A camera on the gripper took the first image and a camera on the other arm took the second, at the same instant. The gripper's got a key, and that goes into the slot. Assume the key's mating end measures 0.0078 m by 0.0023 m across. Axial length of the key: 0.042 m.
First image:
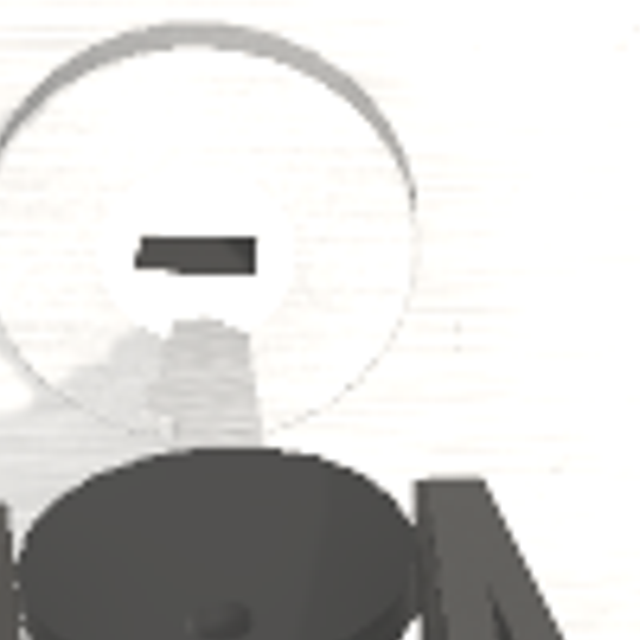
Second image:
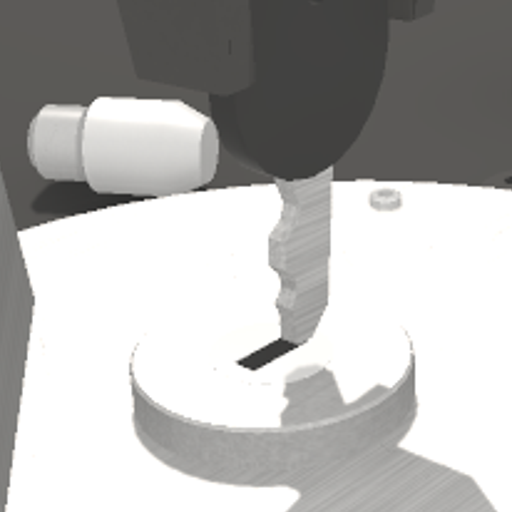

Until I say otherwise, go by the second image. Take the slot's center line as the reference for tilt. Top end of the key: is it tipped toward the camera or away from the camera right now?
away
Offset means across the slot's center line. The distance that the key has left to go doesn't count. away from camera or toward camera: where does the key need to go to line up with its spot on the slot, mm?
away from camera, 3.1 mm
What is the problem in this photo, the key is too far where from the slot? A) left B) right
B
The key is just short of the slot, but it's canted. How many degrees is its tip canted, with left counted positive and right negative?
+4°
